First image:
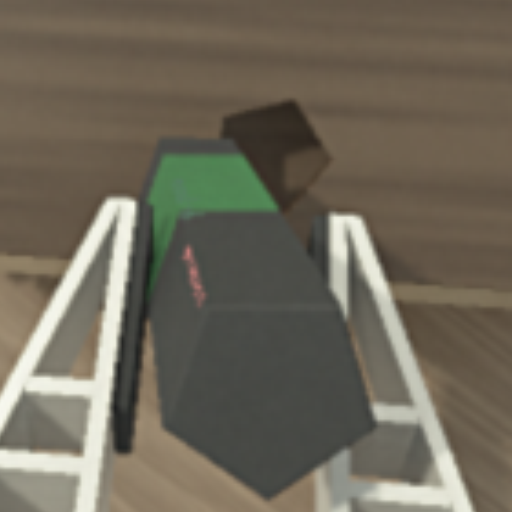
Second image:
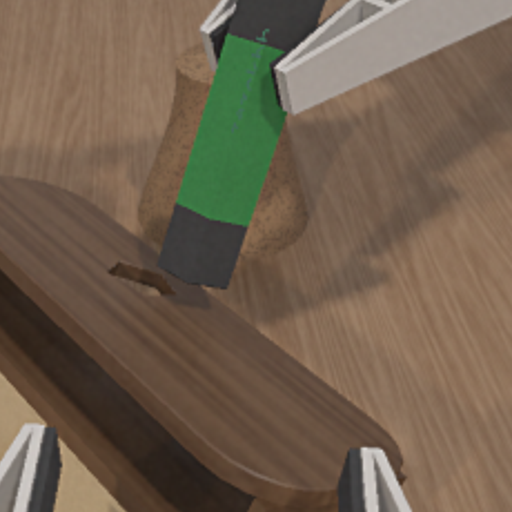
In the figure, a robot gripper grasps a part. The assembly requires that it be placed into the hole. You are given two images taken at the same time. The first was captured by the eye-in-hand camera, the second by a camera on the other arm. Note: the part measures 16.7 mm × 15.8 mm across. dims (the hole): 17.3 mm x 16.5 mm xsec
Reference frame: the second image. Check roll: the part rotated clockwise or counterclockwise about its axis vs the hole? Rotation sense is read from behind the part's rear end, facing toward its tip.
Clockwise
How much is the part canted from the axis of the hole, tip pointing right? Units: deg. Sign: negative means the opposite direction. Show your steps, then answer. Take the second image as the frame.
Tip at (193, 275)
50 mm back along its center line: (267, 45)
If it were straight, that would be at (284, 52)
The difference has a component of 17.9 px left
At about 4.97 px/mm, that's 17.9 / 4.97 = 3.6 mm
Its rear end leans asin(3.6 / 50) = 4° that way, so its tip points right
Answer: +4
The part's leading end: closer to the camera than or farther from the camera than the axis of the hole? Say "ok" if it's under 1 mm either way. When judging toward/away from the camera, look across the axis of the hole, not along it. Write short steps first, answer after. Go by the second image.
Tip at (193, 275), hole at (142, 278)
Gap along the axis ≈ 6.7 mm
Pushed straight in, it lands at (182, 301)
Its miss has a component of 6.5 px closer to the camera
Scale that way ≈ 1.46 px/mm
Offset = 6.5 / 1.46 = 4.5 mm
Answer: Closer
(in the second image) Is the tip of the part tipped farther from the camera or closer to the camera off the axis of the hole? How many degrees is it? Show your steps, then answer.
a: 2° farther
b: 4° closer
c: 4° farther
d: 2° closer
If it were straight, the part would be seen about 72° from end-on
It's seen about 76° from end-on
Its rear end leans 76 - 72 = 4° farther from the camera, so its tip points closer to the camera
Answer: b
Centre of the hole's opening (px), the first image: (270, 157)
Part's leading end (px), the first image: (194, 186)
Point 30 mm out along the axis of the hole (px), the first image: (277, 195)
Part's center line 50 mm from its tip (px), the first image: (228, 278)
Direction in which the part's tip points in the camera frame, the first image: [-0.03, -0.17, 0.99]
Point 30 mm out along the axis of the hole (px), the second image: (188, 156)
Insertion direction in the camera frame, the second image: [-0.34, 0.83, 0.45]
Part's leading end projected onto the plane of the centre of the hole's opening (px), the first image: (195, 178)
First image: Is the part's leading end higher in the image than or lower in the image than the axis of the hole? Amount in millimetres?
Lower, 3.3 mm
